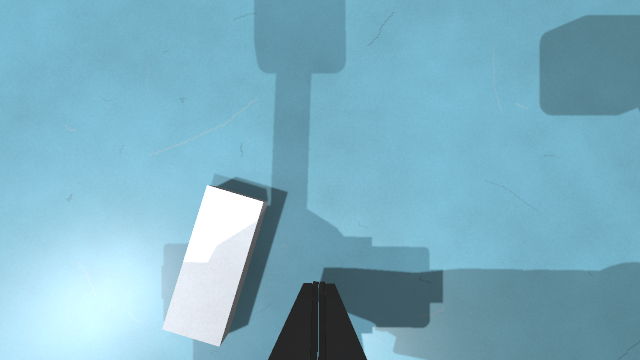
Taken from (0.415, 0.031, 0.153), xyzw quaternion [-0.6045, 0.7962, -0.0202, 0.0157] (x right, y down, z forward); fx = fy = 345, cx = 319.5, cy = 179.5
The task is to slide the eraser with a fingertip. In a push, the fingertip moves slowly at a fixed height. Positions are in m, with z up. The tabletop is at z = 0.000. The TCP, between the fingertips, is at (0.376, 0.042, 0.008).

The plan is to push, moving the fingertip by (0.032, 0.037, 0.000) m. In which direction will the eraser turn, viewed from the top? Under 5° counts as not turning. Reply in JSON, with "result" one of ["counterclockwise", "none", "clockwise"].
{"result": "counterclockwise"}
